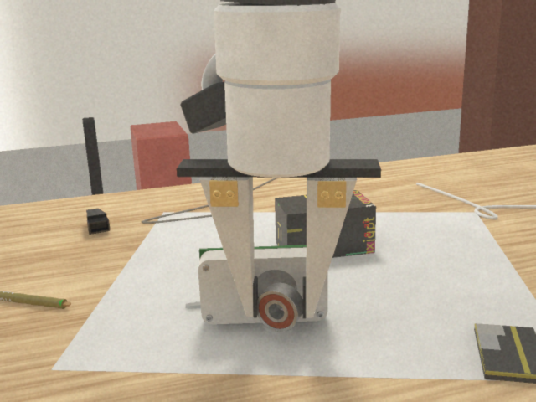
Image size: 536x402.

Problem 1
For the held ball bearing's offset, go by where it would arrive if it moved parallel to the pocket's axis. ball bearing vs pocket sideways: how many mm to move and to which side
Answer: 5 mm, left

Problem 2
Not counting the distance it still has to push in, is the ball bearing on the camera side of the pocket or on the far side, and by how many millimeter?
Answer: On the far side, 4 mm.

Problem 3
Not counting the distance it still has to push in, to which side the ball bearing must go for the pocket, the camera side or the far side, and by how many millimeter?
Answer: To the camera side, 4 mm.

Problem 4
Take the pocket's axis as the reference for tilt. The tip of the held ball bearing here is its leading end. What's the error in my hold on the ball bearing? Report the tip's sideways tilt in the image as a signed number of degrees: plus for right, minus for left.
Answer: 23°
